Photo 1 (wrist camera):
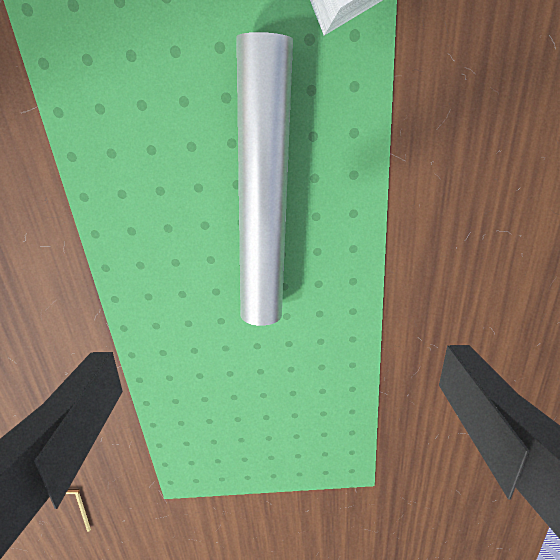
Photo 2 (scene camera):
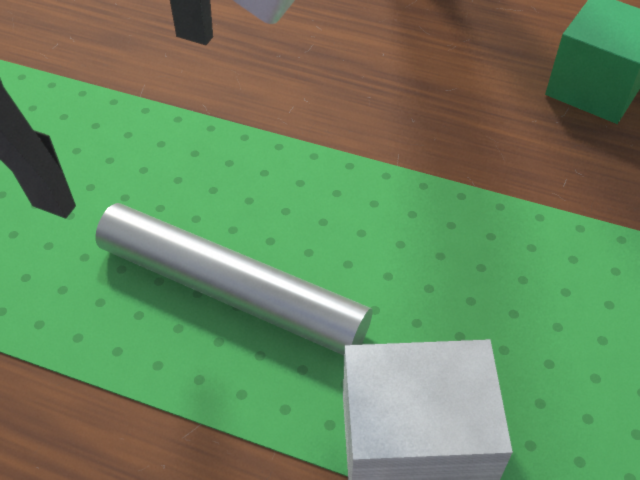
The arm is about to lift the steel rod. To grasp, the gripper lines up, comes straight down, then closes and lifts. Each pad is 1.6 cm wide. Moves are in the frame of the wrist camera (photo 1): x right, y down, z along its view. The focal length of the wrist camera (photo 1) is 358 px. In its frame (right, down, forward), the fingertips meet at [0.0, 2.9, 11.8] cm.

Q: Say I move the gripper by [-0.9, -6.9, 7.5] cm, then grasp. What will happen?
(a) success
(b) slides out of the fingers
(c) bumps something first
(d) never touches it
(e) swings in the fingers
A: d

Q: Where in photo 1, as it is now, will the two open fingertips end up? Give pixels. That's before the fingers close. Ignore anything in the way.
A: [164, 207] and [362, 203]

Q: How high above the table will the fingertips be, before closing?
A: 3.5 cm

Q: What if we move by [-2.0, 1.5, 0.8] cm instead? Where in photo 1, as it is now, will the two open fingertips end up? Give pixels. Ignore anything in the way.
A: [71, 407] and [374, 401]
